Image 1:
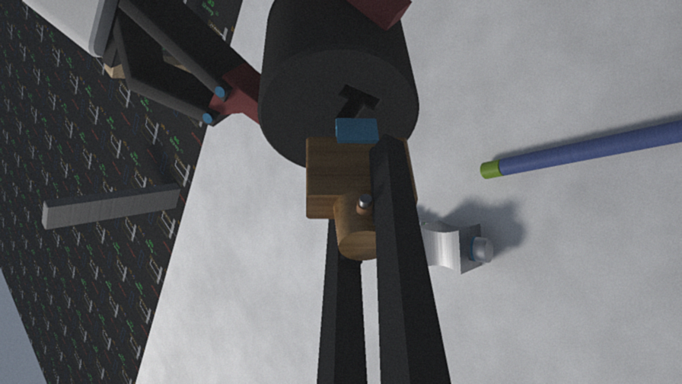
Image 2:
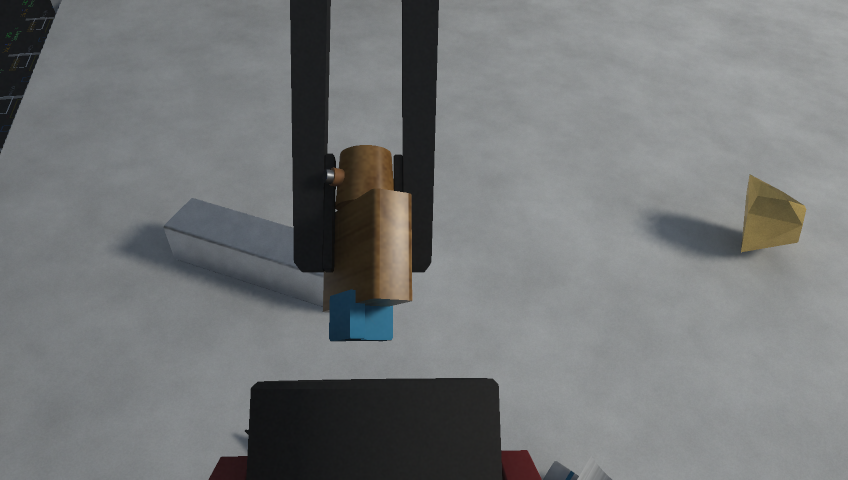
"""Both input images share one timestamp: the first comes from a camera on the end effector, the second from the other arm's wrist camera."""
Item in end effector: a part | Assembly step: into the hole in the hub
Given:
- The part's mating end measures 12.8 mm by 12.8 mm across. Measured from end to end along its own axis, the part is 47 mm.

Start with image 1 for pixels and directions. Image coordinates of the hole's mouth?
x=353, y=107
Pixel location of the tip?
x=354, y=132
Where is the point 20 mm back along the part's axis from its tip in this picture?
x=358, y=175
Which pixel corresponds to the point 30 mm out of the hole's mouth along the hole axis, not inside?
x=359, y=169
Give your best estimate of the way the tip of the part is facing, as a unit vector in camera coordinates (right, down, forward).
[-0.04, -0.73, 0.69]
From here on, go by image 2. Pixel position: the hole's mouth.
x=350, y=380
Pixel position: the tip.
x=364, y=340
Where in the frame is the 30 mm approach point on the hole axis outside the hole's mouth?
x=351, y=253
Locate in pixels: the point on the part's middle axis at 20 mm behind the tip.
x=364, y=257
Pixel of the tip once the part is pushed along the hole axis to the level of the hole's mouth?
x=363, y=379
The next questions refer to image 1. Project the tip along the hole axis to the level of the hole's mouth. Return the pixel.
x=353, y=115
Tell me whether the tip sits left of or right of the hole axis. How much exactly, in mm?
0.3 mm left
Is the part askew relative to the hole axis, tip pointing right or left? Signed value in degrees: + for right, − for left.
0
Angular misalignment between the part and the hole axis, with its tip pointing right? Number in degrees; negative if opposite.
0
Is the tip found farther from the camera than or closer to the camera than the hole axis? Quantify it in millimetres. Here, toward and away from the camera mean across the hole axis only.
3.5 mm farther
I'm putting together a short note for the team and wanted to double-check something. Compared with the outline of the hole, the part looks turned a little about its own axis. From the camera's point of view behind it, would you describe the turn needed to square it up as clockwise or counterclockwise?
Clockwise
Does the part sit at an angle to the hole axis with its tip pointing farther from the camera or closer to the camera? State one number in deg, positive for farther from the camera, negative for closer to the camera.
0
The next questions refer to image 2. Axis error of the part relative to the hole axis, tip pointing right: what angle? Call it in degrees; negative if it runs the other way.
0
